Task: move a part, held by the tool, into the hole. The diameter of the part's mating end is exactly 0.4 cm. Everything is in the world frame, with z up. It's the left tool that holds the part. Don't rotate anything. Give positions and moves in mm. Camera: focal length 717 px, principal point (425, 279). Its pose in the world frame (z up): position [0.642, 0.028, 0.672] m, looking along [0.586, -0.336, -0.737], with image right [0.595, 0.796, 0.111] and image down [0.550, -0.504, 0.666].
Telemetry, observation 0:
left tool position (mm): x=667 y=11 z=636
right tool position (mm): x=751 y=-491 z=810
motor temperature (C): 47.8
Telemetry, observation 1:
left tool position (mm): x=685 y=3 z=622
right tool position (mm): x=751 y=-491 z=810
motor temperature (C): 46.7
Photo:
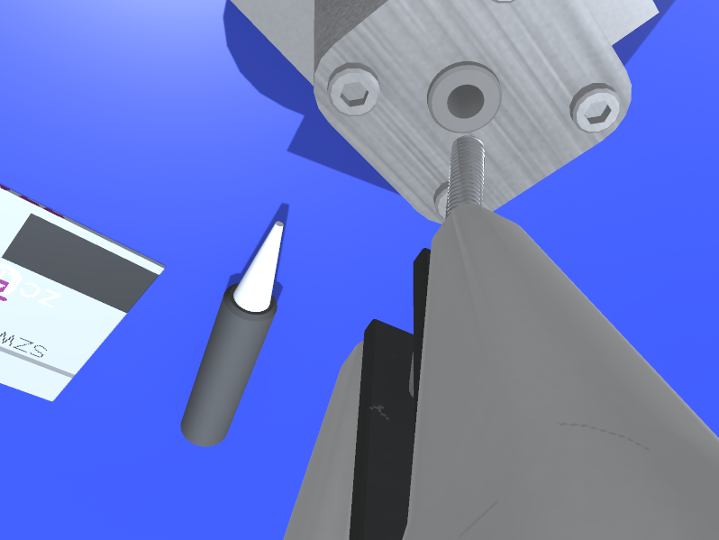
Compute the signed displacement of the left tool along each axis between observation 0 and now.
x=18 y=-8 z=-14
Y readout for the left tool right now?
3 mm
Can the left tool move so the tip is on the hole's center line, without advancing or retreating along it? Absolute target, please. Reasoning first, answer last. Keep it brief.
Now at x=685 y=3 z=622
Move by x=-1 y=2 z=0
x: 685 - 1 = 684
y: 3 + 2 = 5
z: 622 + 0 = 622
Answer: x=684 y=5 z=622
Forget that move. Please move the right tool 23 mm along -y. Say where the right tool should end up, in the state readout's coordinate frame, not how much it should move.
x=751 y=-514 z=810
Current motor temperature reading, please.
46.7 C
